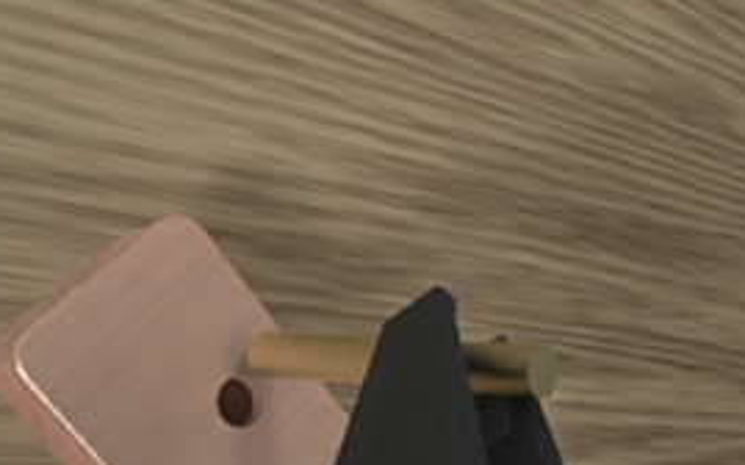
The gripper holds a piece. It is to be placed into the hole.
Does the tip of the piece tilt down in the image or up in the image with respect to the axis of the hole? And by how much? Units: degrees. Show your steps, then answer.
Tip at x=265, y=354
50 mm back along its center line: x=489, y=368
If it were straight, that would be at x=440, y=326
The difference has a component of 47.8 px down in the image
At about 6.85 px/mm, that's 47.8 / 6.85 = 7.0 mm
Its rear end leans asin(7.0 / 50) = 8° that way, so its tip points up in the image
Final answer: 8 degrees up
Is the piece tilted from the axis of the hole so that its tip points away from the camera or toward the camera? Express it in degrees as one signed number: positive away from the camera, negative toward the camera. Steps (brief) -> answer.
If it were straight, the piece would be seen about 30° from end-on
It's seen about 41° from end-on
Its rear end leans 41 - 30 = 11° away from the camera, so its tip points toward the camera
Final answer: -11
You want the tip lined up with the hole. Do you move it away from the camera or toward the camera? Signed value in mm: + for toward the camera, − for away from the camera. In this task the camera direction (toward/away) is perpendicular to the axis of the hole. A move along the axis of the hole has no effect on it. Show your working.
Tip at x=265, y=354, hole at x=240, y=401
Gap along the axis ≈ 3.6 mm
Pushed straight in, it lands at x=255, y=356
Its miss has a component of 20.7 px away from the camera
Scale that way ≈ 5.02 px/mm
Offset = 20.7 / 5.02 = 4.1 mm
Final answer: 4.1
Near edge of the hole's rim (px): x=216, y=405
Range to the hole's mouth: 19.8 cm
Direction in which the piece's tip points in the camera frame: [-0.79, -0.03, 0.62]
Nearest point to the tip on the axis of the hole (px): x=250, y=401
